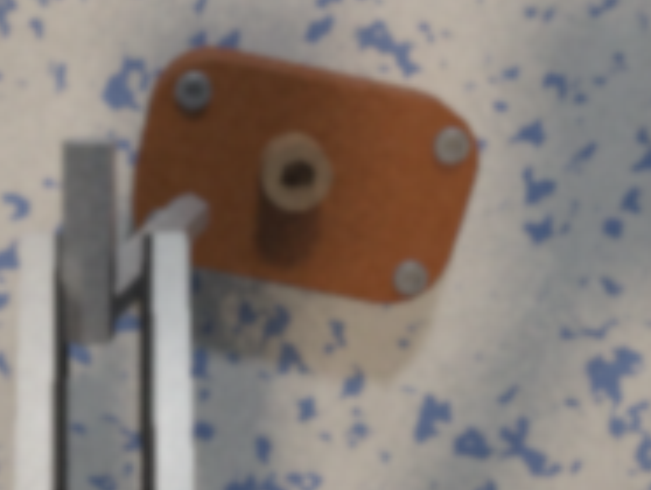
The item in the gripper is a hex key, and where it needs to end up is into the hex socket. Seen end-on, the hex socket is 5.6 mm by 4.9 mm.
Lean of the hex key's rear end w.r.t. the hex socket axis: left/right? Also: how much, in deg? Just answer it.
Left, 14°
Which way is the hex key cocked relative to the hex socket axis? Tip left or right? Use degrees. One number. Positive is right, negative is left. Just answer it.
14
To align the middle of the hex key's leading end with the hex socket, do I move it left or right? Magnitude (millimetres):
Right, 16 mm
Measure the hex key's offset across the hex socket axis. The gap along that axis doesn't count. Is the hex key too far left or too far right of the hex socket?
left
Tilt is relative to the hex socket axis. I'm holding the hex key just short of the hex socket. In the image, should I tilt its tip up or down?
Up
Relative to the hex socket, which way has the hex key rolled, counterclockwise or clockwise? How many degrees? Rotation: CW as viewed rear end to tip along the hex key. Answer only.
Counterclockwise, 12°
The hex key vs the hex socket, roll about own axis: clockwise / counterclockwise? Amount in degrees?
Counterclockwise, 12°
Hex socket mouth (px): [297, 177]
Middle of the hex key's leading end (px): [190, 213]
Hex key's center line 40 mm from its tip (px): [106, 295]
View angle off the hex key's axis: 17°
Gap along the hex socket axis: 22 mm
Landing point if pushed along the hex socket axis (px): [183, 173]
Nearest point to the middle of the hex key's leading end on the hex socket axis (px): [318, 218]
